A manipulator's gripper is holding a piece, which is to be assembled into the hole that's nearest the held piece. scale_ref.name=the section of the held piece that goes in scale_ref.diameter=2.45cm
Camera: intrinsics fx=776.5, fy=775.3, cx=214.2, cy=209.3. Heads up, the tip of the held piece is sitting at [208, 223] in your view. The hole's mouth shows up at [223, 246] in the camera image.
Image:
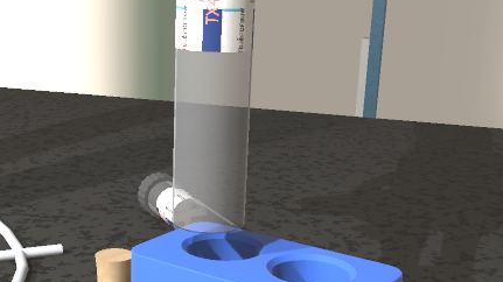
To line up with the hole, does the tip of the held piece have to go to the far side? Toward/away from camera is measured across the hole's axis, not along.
yes
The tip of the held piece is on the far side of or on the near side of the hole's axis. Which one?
near side
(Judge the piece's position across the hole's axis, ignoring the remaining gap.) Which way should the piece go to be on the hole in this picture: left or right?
right
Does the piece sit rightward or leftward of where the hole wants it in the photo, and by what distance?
Leftward, 5 mm
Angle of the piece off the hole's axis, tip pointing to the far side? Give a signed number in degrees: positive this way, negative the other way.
0
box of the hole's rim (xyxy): [186, 234, 259, 258]
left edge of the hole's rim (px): [186, 244]
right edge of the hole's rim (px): [259, 247]
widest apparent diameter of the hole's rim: 73 px
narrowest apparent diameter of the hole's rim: 24 px
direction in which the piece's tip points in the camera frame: [-0.03, 0.96, 0.29]
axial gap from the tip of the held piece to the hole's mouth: 9 mm
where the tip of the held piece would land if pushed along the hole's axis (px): [207, 248]
